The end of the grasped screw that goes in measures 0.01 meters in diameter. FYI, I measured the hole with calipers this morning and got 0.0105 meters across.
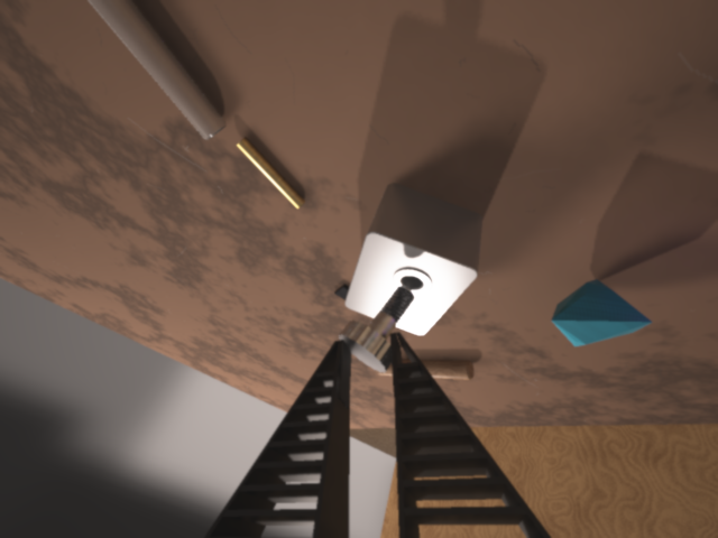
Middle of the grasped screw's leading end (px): [406, 292]
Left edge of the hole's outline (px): [401, 280]
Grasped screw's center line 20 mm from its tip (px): [381, 326]
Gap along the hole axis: 8.8 mm
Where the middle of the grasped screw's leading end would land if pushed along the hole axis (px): [410, 277]
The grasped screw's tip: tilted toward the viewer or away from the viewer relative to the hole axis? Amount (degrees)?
7° toward
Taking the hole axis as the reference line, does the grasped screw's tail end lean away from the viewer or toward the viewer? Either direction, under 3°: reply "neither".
Away
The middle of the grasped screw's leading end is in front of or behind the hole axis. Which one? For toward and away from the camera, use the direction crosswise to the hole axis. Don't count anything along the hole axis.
In front
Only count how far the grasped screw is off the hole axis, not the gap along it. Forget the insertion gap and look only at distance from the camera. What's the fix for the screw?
Move it away from the camera.
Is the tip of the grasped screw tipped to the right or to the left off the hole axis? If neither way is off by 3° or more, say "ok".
Right
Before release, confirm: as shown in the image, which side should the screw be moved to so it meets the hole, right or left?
Right
